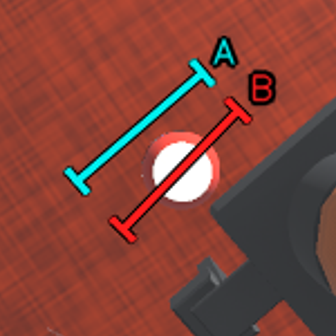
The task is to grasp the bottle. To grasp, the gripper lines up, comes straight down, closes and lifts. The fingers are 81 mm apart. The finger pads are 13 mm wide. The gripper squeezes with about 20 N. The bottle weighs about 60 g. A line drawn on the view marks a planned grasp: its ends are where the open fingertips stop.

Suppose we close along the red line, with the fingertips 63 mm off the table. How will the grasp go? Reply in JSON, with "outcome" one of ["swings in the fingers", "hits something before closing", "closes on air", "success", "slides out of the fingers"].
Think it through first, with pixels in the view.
Open fingertips: (122, 229) and (238, 110)
Way in: clear.
The fingers overlap it by 21 mm from their tips.
Width at the pads: 32 mm
Once gripped, the pads press on it about 25° from head-on.
Weight: about 60 g
Center of mass: (180, 169), 1 mm horizontally from the middle of where it's gripped
The pads can hold that.
Answer: {"outcome": "success"}
